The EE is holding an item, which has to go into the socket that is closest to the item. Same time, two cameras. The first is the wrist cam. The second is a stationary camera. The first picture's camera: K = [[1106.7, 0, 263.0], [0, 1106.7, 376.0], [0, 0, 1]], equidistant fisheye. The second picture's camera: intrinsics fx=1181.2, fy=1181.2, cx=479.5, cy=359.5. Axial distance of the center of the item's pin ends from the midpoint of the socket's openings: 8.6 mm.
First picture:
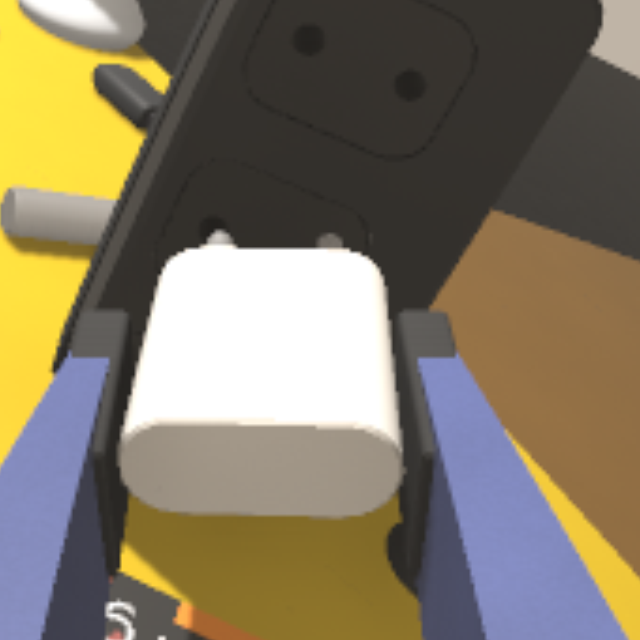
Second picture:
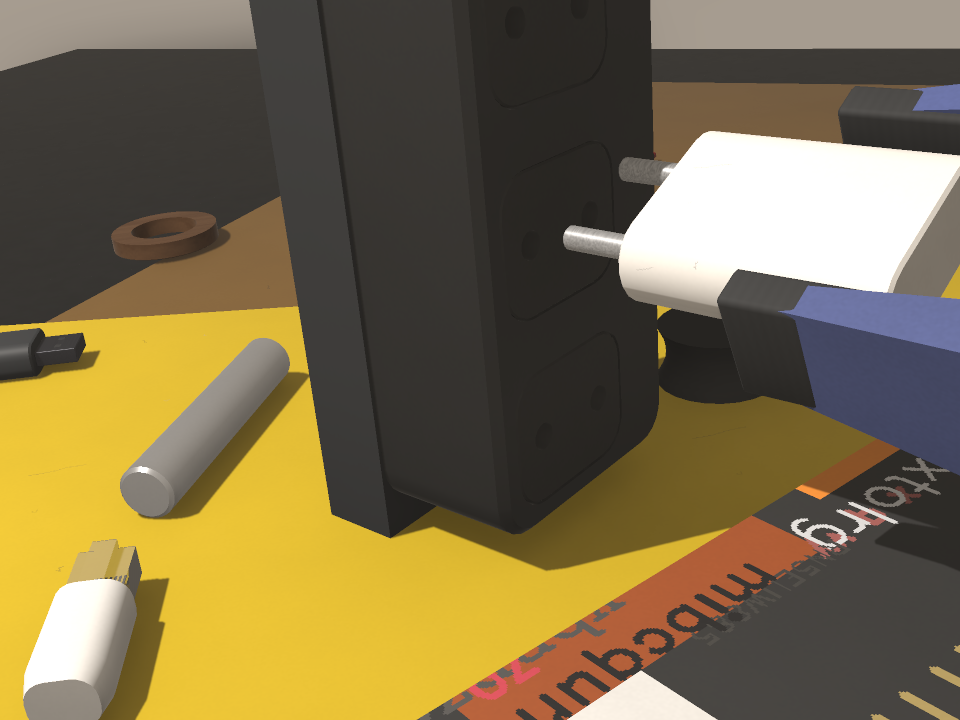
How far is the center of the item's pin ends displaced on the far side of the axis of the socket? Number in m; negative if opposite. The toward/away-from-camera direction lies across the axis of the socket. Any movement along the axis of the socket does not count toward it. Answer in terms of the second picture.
-0.0028
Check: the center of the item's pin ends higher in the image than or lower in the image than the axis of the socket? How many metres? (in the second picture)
Higher, 0.0060 m
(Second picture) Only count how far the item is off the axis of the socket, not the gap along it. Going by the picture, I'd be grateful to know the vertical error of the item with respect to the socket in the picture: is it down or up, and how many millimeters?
Up, 6.0 mm
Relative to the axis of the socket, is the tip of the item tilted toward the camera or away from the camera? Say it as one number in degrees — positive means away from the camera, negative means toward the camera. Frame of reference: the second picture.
+3
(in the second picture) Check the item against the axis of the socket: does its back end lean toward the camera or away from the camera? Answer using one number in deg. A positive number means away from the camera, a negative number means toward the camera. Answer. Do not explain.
-3
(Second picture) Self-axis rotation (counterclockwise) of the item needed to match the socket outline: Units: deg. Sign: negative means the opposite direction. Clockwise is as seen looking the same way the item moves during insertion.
-25
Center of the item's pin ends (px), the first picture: (275, 242)
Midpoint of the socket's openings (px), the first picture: (261, 249)
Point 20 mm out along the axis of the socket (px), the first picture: (260, 307)
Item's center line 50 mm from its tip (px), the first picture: (263, 411)
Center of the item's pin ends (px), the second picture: (596, 202)
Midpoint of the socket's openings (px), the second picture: (561, 229)
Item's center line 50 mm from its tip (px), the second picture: (856, 242)
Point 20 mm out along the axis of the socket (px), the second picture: (652, 245)
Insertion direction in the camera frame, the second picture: [-0.77, -0.21, 0.60]
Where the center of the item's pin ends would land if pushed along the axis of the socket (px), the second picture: (558, 196)
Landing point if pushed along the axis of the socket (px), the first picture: (274, 219)
